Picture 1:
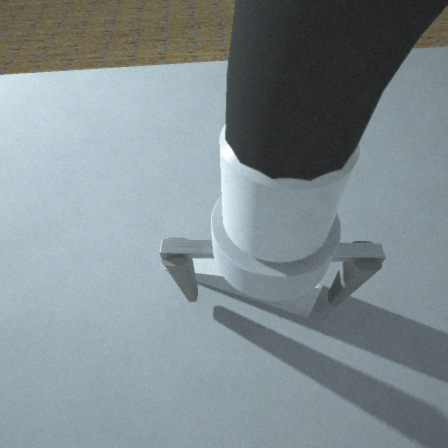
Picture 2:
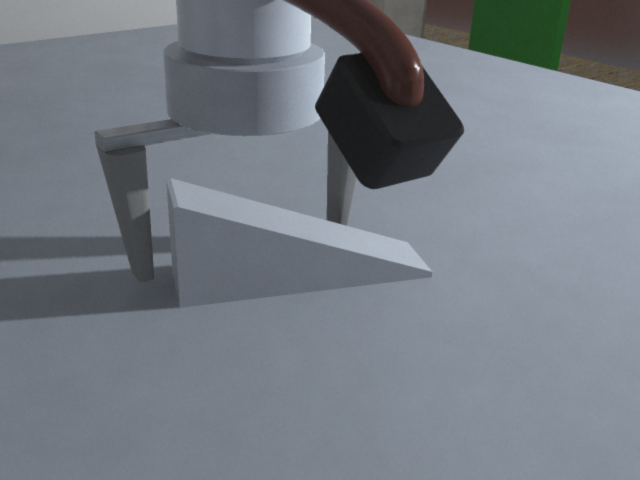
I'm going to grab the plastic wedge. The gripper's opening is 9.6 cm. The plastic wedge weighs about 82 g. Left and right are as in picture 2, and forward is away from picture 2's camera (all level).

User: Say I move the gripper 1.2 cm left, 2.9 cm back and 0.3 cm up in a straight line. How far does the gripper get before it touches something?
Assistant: About 1.3 cm
